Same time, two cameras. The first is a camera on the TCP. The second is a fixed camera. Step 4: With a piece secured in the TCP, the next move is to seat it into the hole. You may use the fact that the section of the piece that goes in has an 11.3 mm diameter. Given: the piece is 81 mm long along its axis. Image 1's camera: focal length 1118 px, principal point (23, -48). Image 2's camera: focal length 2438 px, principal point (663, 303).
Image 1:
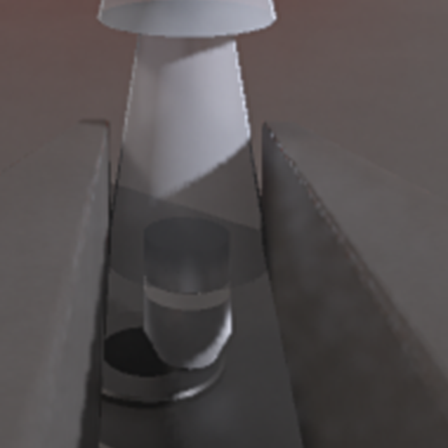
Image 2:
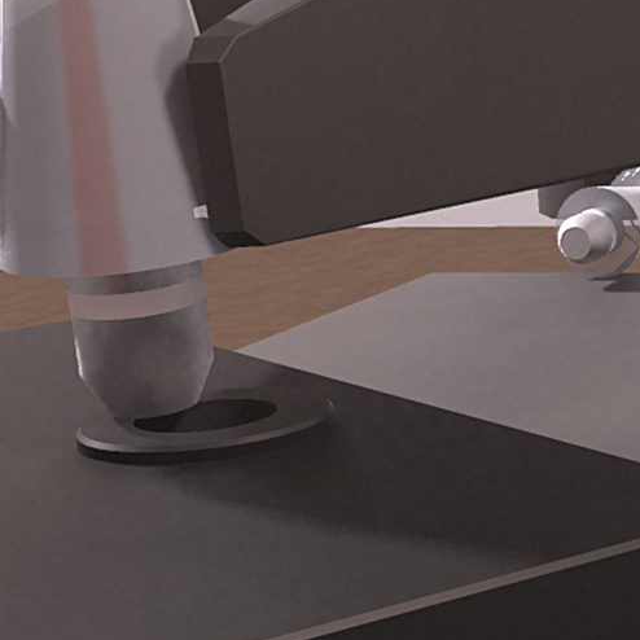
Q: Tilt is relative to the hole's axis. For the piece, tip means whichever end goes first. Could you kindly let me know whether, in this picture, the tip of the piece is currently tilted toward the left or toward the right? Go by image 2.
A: The tip is tilted toward the right.
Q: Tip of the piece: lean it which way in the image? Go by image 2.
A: Left
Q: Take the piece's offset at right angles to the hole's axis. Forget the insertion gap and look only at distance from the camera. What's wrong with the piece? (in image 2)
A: Too far from the camera.
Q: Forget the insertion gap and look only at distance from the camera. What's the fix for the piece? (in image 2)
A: Move it toward the camera.
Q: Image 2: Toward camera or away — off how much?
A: 4 mm away from the camera.
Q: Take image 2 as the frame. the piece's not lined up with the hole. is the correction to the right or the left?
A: to the right
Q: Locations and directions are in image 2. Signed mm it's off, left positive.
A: 4 mm
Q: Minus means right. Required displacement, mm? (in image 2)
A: -4 mm
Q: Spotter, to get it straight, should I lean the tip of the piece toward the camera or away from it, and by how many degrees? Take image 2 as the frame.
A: Toward the camera, 3°
